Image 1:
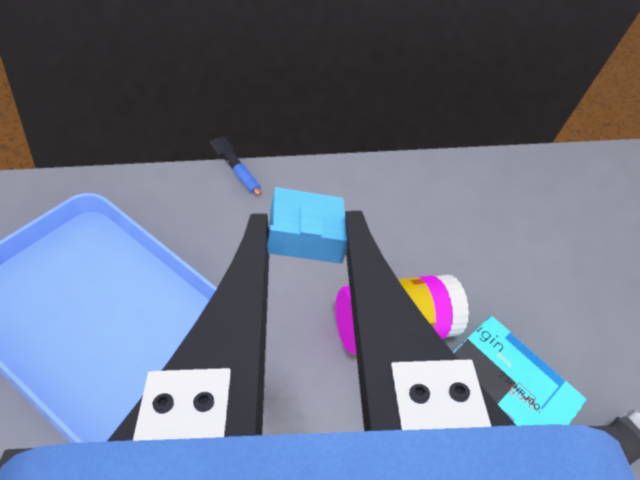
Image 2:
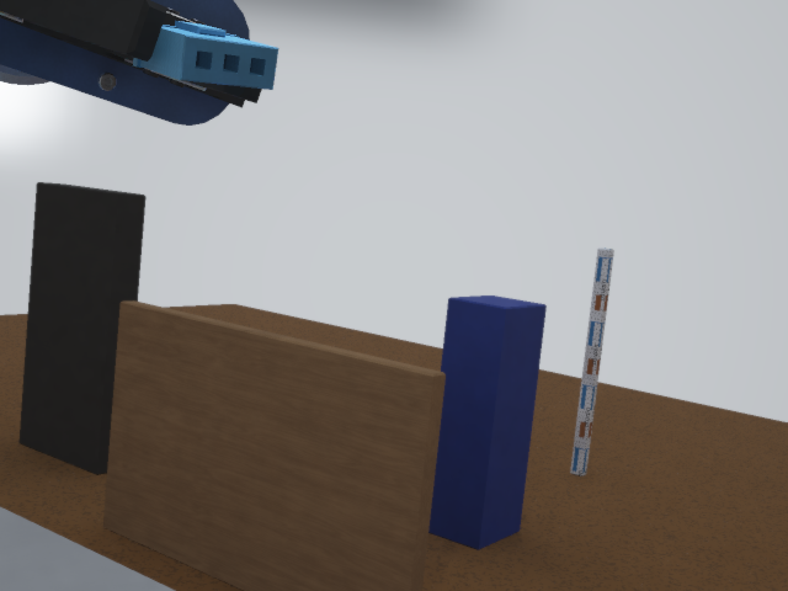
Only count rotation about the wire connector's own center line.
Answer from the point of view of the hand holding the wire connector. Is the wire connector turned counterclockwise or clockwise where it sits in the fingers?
Clockwise
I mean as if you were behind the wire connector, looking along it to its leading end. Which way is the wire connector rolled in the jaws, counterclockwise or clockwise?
Clockwise
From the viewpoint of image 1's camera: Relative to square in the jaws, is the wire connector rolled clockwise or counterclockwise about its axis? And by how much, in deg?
13 degrees clockwise
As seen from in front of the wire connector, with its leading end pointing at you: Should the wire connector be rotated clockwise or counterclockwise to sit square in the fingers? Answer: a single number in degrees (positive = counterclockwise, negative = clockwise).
-13
